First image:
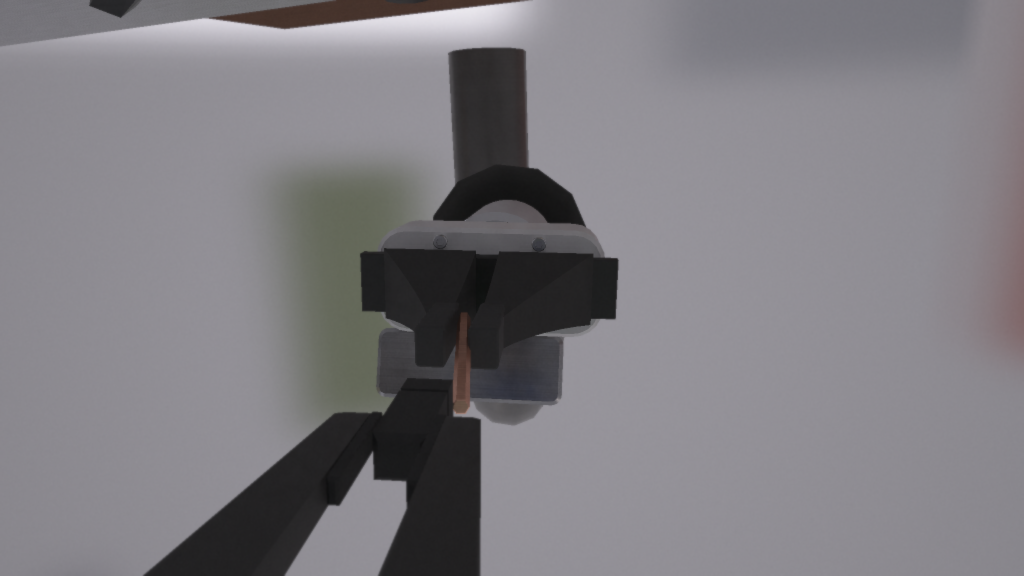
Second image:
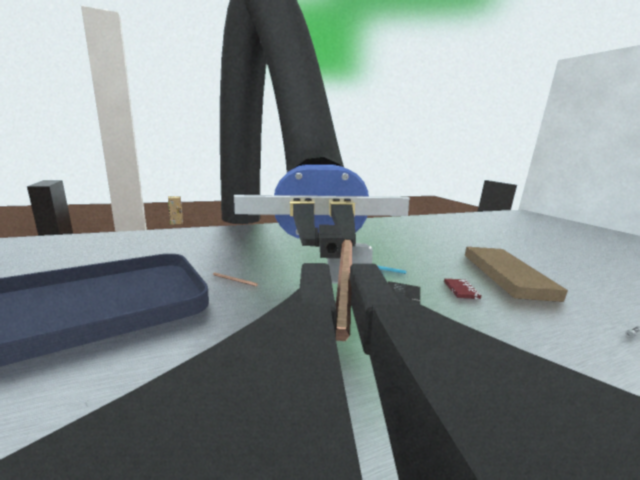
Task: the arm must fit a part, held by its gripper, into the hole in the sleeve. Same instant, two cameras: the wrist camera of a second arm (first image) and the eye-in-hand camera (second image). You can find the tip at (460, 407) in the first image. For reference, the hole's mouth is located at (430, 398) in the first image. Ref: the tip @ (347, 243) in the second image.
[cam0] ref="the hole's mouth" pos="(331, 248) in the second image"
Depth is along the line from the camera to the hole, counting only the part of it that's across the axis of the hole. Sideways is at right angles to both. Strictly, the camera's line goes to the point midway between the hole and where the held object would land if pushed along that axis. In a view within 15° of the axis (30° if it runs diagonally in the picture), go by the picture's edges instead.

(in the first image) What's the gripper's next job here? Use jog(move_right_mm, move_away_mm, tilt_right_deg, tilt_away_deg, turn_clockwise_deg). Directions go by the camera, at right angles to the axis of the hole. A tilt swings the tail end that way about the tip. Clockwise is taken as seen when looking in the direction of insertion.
jog(-5.7, -0.3, 8, 0, 0)
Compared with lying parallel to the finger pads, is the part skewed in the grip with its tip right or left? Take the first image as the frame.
right
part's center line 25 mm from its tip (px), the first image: (462, 358)
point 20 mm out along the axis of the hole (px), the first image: (448, 363)
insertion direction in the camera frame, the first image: [-0.07, 0.21, -0.98]
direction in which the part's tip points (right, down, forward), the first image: [0.06, 0.26, -0.96]
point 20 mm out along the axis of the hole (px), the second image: (336, 266)
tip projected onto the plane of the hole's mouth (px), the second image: (346, 241)
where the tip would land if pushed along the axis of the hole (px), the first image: (458, 412)
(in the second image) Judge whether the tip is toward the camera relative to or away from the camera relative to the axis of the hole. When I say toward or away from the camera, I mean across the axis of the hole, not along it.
toward
